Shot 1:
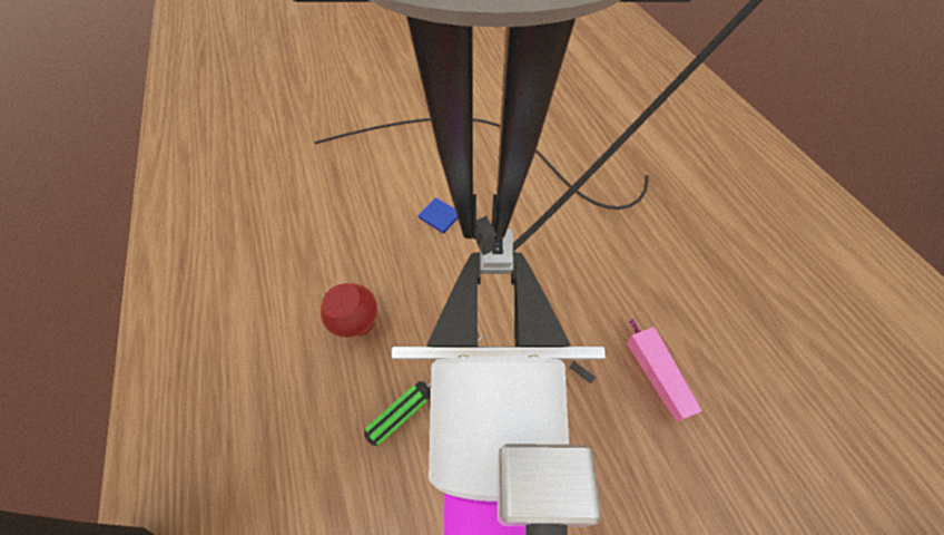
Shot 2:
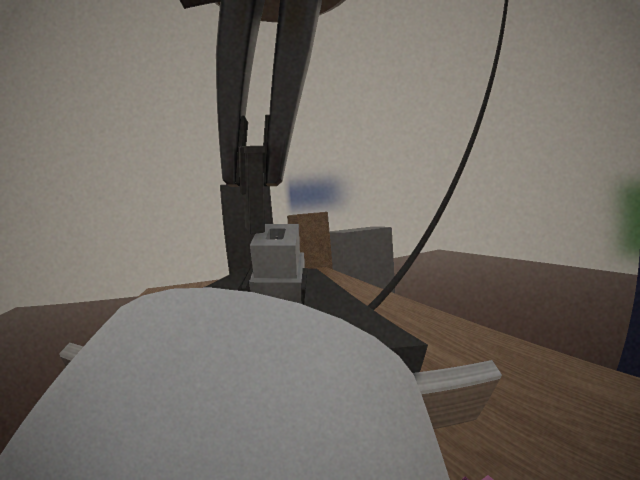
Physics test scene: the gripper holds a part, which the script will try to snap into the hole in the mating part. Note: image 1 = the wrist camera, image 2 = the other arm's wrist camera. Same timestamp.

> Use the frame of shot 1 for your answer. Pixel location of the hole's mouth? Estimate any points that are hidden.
[497, 245]

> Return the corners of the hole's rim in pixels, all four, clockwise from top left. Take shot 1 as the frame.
[491, 237], [503, 237], [503, 254], [491, 254]

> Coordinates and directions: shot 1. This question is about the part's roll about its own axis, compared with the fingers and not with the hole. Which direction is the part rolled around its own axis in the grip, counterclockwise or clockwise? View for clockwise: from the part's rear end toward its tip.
counterclockwise

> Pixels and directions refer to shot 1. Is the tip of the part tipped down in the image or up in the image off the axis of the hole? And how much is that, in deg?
5.0° down

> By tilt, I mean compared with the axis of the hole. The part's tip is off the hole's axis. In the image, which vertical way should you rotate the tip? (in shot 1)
Up

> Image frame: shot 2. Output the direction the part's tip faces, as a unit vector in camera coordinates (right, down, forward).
[-0.02, 0.94, 0.35]

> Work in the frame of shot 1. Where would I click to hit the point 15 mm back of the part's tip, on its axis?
[484, 236]

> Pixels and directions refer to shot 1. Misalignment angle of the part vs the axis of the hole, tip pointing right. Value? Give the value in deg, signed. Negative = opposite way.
-1.3

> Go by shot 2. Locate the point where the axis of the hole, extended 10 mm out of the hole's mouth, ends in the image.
[274, 204]

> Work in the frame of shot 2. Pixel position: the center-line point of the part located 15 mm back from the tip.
[252, 184]

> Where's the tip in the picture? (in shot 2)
[254, 230]

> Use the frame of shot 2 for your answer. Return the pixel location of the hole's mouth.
[276, 233]

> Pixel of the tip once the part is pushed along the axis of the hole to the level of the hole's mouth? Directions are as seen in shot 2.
[255, 235]

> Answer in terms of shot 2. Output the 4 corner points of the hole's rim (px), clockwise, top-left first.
[269, 228], [286, 228], [283, 239], [265, 239]

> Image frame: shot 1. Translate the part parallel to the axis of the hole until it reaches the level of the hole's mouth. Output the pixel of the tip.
[483, 247]

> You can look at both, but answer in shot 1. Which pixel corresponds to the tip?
[483, 246]

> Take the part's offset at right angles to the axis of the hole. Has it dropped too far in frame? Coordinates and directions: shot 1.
Yes

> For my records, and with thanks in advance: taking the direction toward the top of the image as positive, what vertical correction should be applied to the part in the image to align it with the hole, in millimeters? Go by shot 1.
+1 mm

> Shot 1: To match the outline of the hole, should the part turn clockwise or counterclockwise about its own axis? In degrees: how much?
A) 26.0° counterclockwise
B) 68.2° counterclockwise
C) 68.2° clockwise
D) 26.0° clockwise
D

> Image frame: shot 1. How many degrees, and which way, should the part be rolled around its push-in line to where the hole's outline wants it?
26.0° clockwise.

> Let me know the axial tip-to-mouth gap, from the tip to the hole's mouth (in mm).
2

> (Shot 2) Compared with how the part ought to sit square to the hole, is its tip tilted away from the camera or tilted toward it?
Toward it

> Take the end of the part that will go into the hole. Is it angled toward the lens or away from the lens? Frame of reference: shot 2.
Toward the lens
